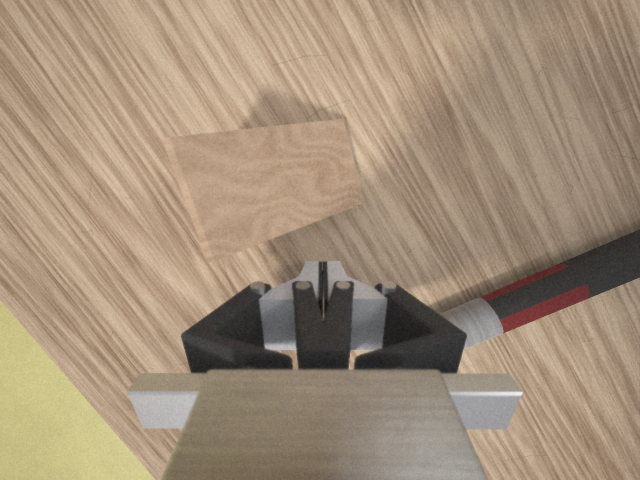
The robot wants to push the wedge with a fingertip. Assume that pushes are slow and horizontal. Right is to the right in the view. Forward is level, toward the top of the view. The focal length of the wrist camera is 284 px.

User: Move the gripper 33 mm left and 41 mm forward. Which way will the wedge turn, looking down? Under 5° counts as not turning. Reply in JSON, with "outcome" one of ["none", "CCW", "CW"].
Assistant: {"outcome": "CW"}
